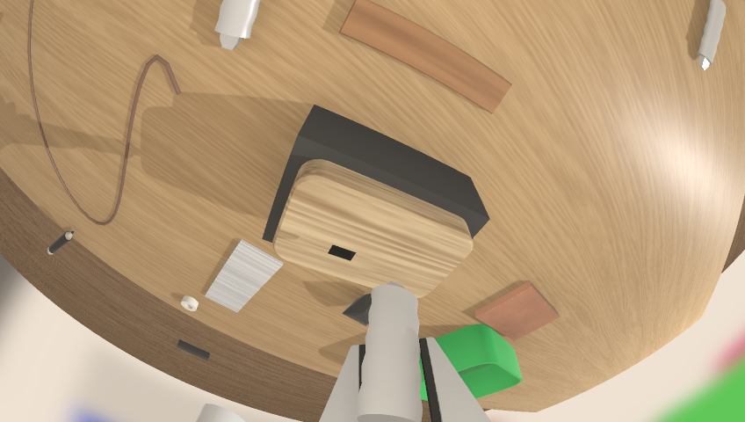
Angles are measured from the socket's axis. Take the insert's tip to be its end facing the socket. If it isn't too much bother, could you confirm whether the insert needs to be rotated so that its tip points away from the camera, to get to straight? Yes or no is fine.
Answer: No
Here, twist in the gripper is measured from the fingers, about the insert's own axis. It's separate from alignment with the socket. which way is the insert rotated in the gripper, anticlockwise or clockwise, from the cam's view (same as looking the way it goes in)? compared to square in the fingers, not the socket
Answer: clockwise
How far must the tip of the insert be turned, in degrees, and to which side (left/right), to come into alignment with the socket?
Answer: 5 degrees, left
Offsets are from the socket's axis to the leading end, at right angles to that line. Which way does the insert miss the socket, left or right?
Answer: right
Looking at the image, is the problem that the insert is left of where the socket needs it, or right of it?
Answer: It's right of it.
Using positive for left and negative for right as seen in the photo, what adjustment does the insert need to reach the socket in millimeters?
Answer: +20 mm
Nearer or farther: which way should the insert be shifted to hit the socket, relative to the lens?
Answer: Farther
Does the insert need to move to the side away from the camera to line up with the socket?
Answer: Yes
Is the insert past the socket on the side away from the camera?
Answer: No
